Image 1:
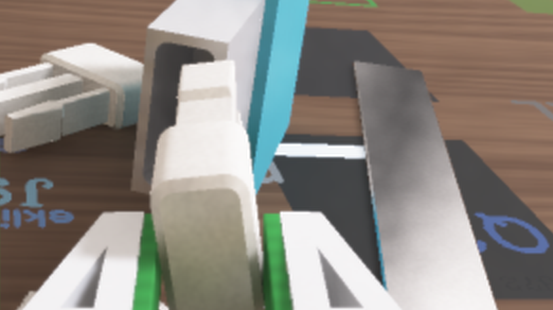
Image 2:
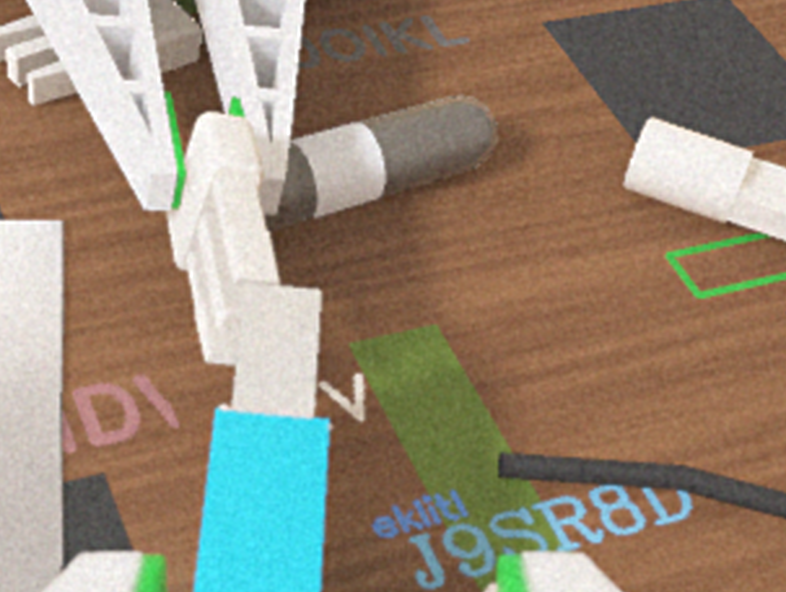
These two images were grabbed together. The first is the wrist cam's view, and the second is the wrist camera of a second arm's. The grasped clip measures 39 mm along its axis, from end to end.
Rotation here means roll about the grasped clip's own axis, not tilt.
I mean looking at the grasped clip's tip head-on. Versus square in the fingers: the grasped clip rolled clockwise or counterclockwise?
Clockwise
